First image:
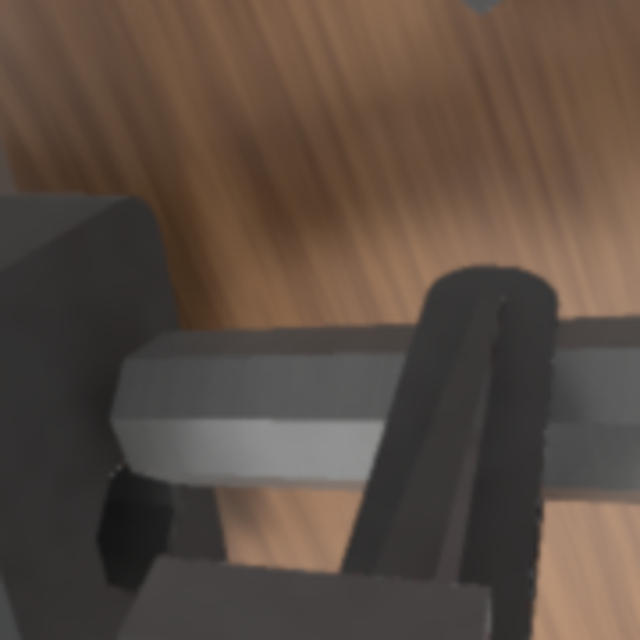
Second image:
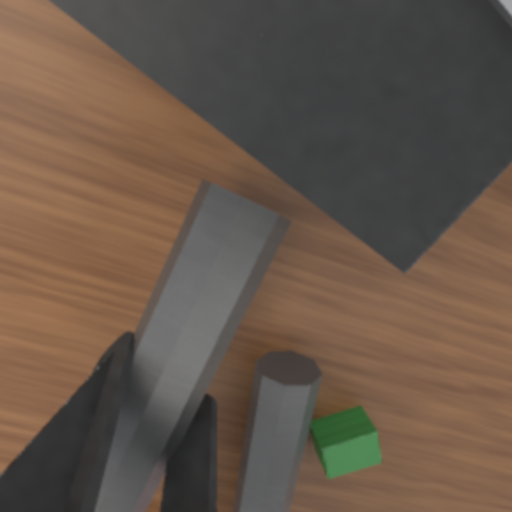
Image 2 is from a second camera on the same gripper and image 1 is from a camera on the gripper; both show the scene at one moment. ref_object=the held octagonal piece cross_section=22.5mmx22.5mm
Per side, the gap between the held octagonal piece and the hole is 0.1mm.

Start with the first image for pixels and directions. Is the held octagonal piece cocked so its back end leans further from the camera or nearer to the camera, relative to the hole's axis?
Nearer
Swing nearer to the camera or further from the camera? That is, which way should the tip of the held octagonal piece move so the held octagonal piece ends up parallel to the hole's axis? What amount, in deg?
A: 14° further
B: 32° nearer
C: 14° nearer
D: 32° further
C
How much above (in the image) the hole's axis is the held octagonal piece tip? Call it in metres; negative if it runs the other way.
0.0186
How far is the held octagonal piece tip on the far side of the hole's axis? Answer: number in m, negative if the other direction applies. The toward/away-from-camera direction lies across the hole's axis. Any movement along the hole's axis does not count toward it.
-0.0132
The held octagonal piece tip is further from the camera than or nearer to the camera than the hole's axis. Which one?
Nearer
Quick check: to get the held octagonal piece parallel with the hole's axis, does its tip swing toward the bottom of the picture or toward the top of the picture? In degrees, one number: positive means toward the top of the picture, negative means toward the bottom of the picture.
1
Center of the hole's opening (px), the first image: (142, 521)
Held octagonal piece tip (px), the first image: (169, 408)
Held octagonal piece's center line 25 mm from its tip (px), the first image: (295, 408)
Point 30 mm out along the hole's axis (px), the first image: (306, 534)
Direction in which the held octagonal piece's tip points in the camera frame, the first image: [-0.90, 0.03, 0.44]
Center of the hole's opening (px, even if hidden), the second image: (197, 104)
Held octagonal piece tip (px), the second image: (247, 199)
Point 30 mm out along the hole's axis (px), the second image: (124, 214)
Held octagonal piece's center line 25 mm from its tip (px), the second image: (203, 291)
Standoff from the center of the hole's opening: 0.0103 m
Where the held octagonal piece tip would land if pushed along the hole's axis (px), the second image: (274, 164)
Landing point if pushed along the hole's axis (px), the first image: (112, 404)
